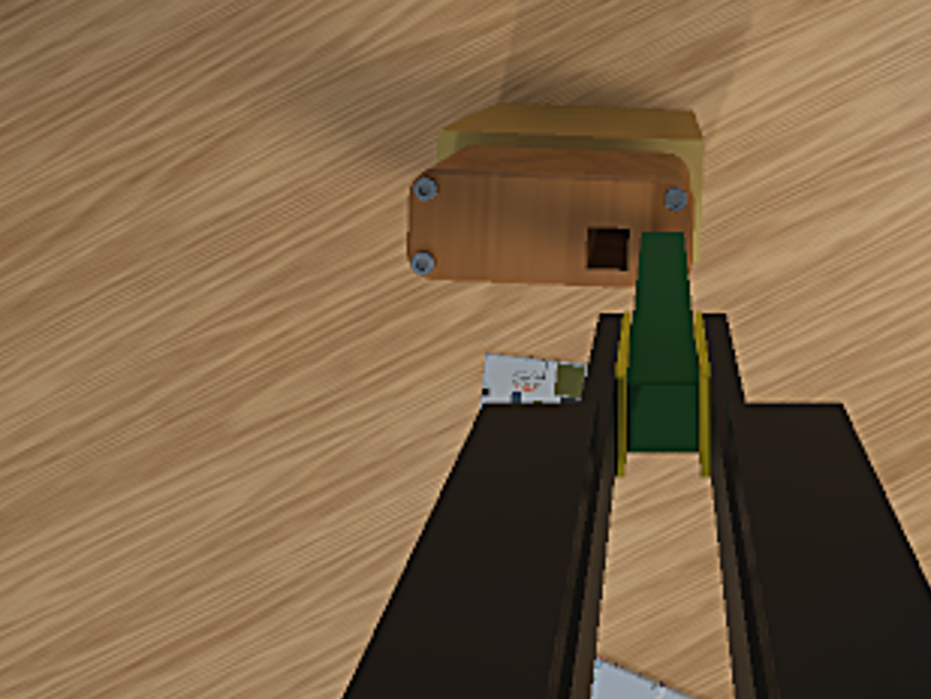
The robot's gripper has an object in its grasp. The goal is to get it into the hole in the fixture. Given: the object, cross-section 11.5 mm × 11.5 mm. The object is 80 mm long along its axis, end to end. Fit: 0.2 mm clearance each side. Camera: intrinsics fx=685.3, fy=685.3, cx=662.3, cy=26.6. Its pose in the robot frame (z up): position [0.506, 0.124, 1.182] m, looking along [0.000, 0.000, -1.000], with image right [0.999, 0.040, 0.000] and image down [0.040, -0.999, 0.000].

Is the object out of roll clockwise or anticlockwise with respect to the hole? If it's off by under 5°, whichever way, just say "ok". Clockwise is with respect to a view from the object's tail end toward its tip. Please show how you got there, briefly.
Across its tip, its midline runs from (643, 251) to (681, 251)
Matched to the hole, that would run from (643, 251) to (681, 252)
So it's rolled about 2° anticlockwise
So: ok

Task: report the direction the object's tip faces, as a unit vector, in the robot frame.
[0.00, 0.00, -1.00]

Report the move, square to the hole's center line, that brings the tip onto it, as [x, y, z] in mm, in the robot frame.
[-15.5, -1.8, 0.0]

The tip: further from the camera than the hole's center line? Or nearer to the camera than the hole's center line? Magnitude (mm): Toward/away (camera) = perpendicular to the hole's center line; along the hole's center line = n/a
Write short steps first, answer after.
Tip at (662, 251), hole at (607, 248)
Gap along the axis ≈ 6.2 mm
Pushed straight in, it lands at (662, 244)
Its miss has a component of 11.1 px nearer to the camera
Scale that way ≈ 3.56 px/mm
Offset = 11.1 / 3.56 = 3.1 mm
So: 3.1 mm nearer

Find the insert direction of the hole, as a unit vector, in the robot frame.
[0.00, 0.00, -1.00]

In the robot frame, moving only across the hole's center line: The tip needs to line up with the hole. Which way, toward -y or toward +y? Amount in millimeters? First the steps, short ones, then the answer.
Move to the right ≈ -15.3 mm, along [1.00, -0.08, 0.00]
Move further from the camera ≈ 3.1 mm, along [-0.08, -1.00, 0.00]
y: -15.3 × -0.08 + 3.1 × -1.0 = -1.9 mm
So: 1.9 mm -y

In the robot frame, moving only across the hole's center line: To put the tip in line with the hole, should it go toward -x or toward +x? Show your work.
Move to the right ≈ -15.3 mm, along [1.00, -0.08, 0.00]
Move further from the camera ≈ 3.1 mm, along [-0.08, -1.00, 0.00]
x: -15.3 × 1.0 + 3.1 × -0.08 = -15.5 mm
So: -x

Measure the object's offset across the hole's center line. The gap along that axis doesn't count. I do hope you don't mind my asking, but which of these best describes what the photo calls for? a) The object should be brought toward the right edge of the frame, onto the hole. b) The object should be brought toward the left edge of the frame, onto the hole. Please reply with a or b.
b
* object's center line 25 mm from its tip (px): (662, 286)
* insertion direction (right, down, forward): [0.00, 0.00, 1.00]
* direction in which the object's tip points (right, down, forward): [0.00, 0.00, 1.00]
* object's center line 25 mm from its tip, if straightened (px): (662, 286)
